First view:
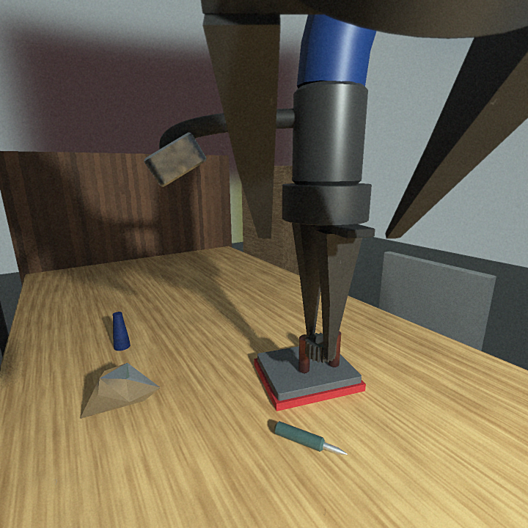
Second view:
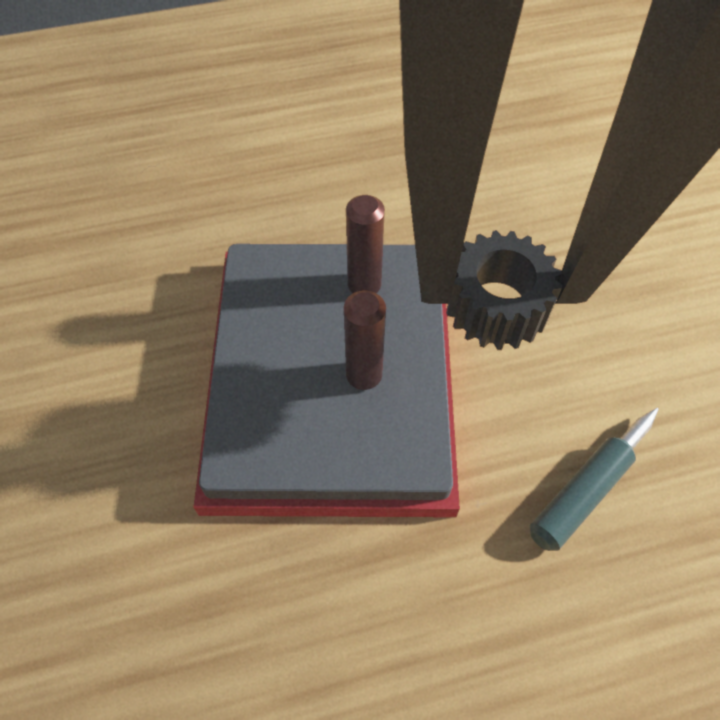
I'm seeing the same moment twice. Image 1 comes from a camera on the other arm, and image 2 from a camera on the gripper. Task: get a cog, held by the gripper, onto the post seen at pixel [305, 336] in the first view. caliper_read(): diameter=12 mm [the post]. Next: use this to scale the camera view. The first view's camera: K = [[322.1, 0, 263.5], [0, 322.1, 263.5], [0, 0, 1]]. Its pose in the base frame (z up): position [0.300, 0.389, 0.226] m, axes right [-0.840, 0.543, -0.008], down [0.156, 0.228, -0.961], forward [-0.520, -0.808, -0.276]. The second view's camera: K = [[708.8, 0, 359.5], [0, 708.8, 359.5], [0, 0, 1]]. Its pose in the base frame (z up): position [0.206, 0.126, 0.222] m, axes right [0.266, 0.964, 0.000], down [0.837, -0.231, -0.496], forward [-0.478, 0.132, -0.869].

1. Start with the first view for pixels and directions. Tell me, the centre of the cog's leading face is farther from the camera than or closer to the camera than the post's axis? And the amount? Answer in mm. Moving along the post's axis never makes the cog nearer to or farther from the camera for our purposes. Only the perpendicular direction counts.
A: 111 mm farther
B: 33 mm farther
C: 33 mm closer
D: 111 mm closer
C
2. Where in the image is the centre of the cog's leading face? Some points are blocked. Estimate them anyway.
(320, 354)
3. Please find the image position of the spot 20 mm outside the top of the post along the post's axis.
(305, 318)
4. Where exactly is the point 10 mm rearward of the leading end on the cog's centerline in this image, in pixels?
(320, 344)
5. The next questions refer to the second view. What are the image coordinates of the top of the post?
(364, 304)
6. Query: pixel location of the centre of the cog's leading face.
(496, 305)
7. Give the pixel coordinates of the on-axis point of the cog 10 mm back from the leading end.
(503, 284)
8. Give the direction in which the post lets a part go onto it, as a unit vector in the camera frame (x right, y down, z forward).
[0.00, 0.50, 0.87]
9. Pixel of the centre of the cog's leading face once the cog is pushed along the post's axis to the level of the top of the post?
(496, 306)
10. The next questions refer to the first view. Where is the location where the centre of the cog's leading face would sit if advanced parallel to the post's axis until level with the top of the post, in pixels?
(320, 354)
